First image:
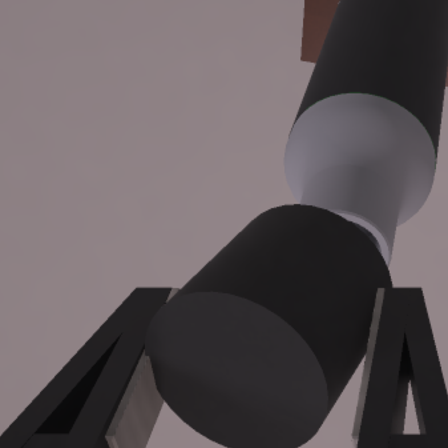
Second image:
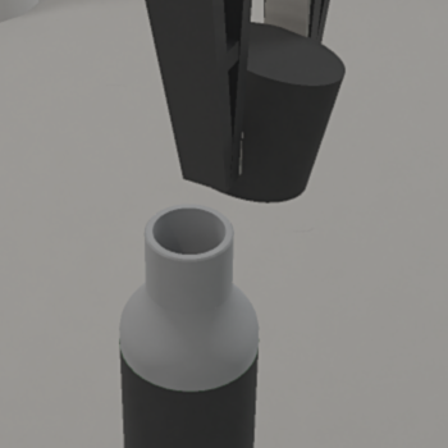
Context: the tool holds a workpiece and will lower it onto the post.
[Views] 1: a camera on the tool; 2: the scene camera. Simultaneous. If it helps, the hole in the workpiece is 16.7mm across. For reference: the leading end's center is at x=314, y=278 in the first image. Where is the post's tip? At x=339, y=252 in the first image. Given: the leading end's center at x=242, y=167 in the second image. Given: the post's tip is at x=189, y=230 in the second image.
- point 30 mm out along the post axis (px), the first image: x=302, y=409
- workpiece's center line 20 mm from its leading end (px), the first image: x=237, y=373
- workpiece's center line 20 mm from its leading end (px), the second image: x=276, y=55
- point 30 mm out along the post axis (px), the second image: x=189, y=82
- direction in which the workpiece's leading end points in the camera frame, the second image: [-0.21, 0.86, 0.46]
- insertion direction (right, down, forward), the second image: [0.04, 0.82, 0.57]
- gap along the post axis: 17.1 mm
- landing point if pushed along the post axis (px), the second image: x=239, y=249
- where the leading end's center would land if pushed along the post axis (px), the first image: x=335, y=199
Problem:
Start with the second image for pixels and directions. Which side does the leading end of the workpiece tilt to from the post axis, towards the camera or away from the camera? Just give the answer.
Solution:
towards
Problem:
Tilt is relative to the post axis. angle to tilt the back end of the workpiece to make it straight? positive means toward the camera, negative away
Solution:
+8°
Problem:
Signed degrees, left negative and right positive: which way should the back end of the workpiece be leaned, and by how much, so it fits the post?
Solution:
-14°
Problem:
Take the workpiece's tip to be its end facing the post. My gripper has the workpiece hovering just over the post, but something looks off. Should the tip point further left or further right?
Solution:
Further right.
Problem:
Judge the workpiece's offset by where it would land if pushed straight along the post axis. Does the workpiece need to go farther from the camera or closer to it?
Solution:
Farther from the camera, by 4.6 mm.
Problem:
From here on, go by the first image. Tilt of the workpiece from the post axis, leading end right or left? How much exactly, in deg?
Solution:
right, 15°
